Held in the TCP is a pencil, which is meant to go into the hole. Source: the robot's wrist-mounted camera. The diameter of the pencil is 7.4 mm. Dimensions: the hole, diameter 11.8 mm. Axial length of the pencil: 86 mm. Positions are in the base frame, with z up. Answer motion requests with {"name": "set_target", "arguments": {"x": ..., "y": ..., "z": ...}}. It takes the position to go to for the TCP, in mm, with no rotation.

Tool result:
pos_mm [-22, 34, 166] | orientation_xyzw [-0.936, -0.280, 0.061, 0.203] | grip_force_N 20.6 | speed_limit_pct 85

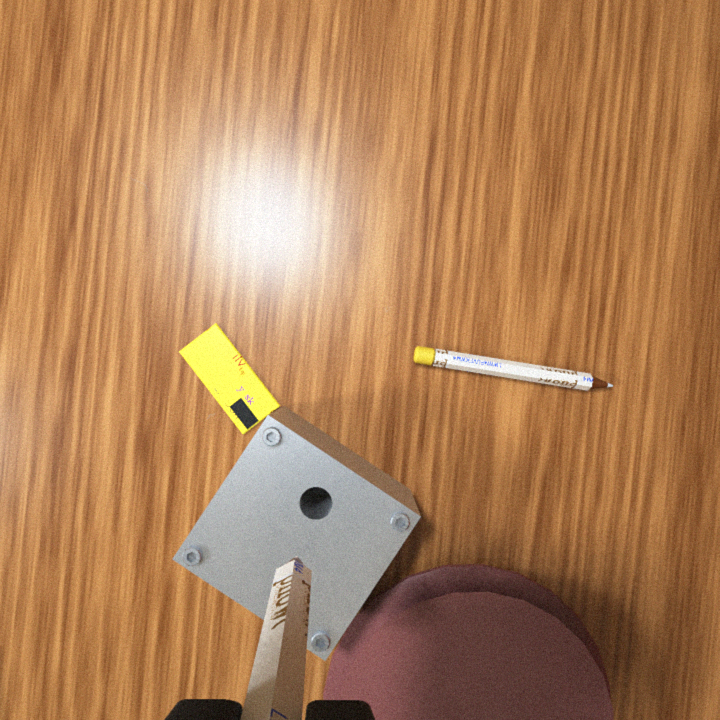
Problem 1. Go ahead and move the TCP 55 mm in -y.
{"name": "set_target", "arguments": {"x": -22, "y": -21, "z": 166}}
